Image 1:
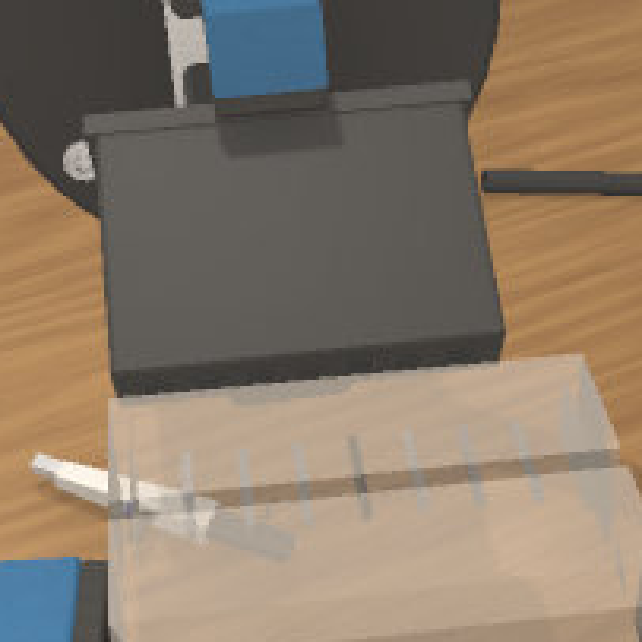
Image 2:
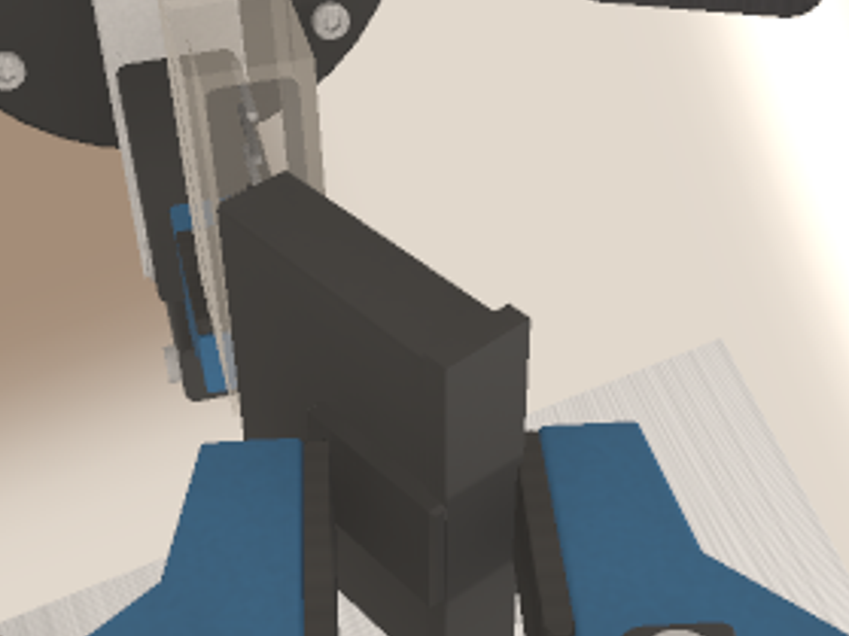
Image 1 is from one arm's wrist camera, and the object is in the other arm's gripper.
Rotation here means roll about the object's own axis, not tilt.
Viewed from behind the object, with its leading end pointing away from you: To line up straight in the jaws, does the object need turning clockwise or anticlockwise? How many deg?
0 deg
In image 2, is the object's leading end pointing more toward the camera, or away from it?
away
